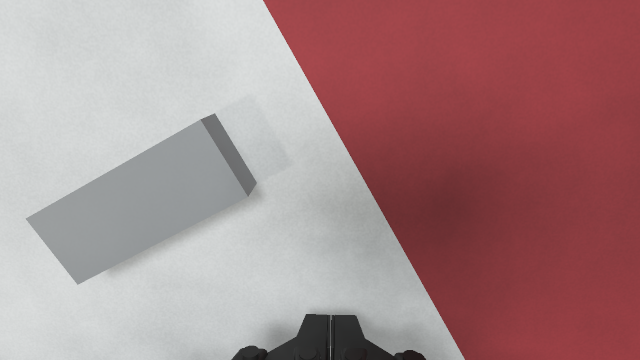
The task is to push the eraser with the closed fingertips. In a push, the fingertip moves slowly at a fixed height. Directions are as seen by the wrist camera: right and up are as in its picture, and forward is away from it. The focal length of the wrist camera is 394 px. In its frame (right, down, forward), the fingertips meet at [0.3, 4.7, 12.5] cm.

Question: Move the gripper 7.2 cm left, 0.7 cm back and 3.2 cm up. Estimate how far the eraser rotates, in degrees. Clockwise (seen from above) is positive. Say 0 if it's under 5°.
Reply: 28
